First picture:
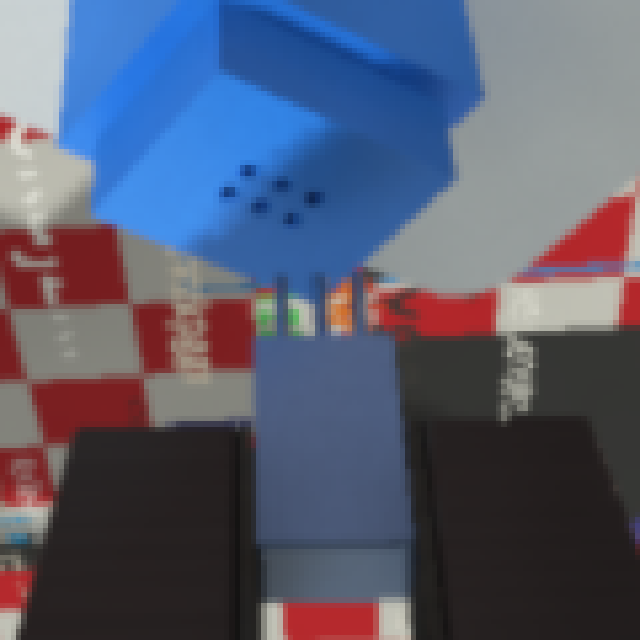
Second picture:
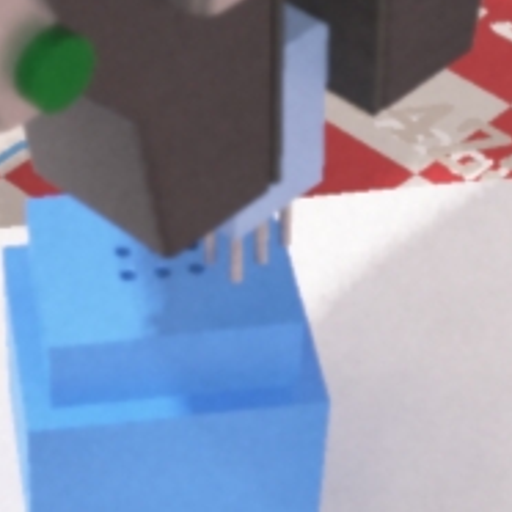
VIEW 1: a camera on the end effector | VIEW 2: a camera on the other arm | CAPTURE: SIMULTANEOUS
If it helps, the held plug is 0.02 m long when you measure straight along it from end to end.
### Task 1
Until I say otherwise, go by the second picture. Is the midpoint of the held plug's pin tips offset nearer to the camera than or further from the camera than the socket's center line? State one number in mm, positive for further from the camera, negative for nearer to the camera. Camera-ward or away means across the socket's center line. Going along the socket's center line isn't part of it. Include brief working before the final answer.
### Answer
The second picture: tip at (247, 251), socket at (159, 258)
The first picture: tip at (319, 290), socket at (271, 197)
Let g be the gap along the axis, d the offset away from the second picture's camera, and s the offset to the right in the second picture
s ≈ 6.4 mm
In the second picture it looks 0.6 mm out along the axis: 0.72 g + 0.7 d - 0.02 s = 0.6
In the first picture it looks 6.2 mm out along the axis: 0.76 g - 0.44 d + 0.47 s = 6.2
Solving: g = 3.0 mm, d = -2.1 mm
Answer: -2.1
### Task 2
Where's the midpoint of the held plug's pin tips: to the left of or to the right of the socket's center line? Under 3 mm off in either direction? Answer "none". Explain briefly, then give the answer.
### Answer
Tip at (247, 251), socket at (159, 258)
Gap along the axis ≈ 3.0 mm
Pushed straight in, it lands at (246, 281)
Its miss has a component of 87.1 px to the right
Scale that way ≈ 13.65 px/mm
Offset = 87.1 / 13.65 = 6.4 mm
Answer: right
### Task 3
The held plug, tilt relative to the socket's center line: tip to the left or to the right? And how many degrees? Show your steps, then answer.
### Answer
Tip at (247, 251)
10 mm back along its center line: (247, 146)
If it were straight, that would be at (253, 147)
The difference has a component of 5.9 px to the left
At about 14.64 px/mm, that's 5.9 / 14.64 = 0.4 mm
Its rear end leans asin(0.4 / 10) = 2° that way, so its tip points to the right
Answer: right, 2 degrees
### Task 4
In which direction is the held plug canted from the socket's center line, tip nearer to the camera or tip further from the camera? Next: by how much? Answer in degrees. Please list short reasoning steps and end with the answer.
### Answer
Tip at (247, 251)
10 mm back along its center line: (247, 146)
If it were straight, that would be at (253, 147)
The difference has a component of 1.0 px further from the camera
At about 9.58 px/mm, that's 1.0 / 9.58 = 0.1 mm
Its rear end leans asin(0.1 / 10) = 1° that way, so its tip points nearer to the camera
Answer: nearer, 1 degree
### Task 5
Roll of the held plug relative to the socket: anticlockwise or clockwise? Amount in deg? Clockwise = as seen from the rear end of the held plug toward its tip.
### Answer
anticlockwise, 36 degrees
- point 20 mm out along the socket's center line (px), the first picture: (286, 479)
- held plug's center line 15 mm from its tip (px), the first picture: (331, 497)
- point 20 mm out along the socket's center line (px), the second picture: (163, 47)
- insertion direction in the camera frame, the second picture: [0.08, 0.68, 0.73]
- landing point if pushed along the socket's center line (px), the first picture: (316, 254)
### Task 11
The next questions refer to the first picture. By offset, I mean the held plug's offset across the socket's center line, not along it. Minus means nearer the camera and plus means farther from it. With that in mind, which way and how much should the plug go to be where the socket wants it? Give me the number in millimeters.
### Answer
-6.1 mm
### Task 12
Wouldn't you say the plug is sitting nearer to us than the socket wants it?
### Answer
No
